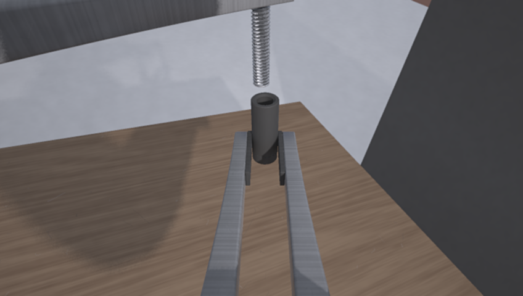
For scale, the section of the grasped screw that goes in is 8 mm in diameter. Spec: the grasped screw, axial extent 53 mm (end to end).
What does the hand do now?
Move the grasped screw 1.8 mm right and 1.1 mm away from the camera. Then push it straight in.

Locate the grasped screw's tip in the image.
(261,83)

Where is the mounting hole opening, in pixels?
(265,99)

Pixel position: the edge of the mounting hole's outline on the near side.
(265,104)

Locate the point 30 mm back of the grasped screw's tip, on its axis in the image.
(260,18)

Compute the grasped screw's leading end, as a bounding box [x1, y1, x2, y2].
[253, 79, 269, 87]

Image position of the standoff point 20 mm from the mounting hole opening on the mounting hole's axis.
(265,61)

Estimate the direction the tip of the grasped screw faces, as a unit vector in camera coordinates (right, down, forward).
[0.01, 0.76, 0.65]

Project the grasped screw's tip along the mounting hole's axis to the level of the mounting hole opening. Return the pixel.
(261,100)

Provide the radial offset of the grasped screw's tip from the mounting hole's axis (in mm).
2.1 mm
